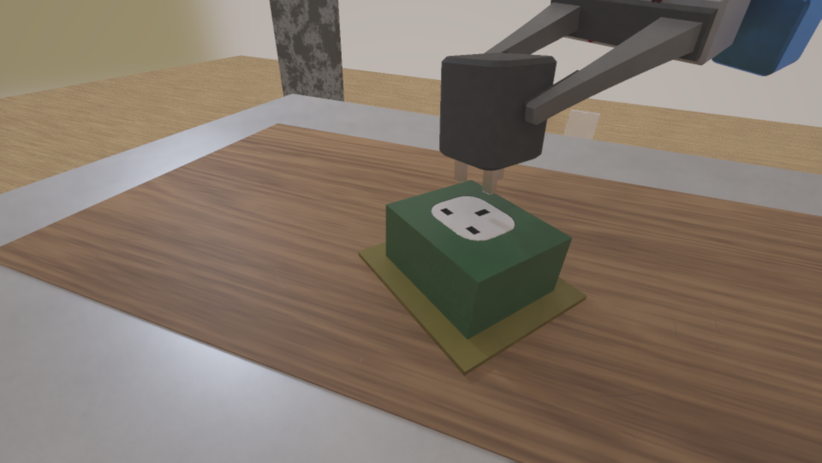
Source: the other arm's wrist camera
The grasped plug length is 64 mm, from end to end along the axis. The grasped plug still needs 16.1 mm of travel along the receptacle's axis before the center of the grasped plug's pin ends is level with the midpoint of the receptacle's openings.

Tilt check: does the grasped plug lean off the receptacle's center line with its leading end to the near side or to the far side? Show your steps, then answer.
If it were straight, the grasped plug would be seen about 65° from end-on
It's seen about 69° from end-on
Its top leans 69 - 65 = 4° to the far side, so its leading end points to the near side
So: Near side
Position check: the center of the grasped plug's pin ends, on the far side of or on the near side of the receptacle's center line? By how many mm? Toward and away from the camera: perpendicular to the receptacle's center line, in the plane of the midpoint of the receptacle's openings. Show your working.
Leading end at (486, 182), receptacle at (472, 216)
Gap along the axis ≈ 16.1 mm
Pushed straight in, it lands at (482, 207)
Its miss has a component of 10.1 px to the far side
Scale that way ≈ 0.87 px/mm
Offset = 10.1 / 0.87 = 11.6 mm
So: Far side, 11.6 mm
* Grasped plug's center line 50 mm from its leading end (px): (495, 86)
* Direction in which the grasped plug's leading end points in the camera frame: [0.01, 0.87, 0.49]
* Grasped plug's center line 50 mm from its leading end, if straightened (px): (502, 88)
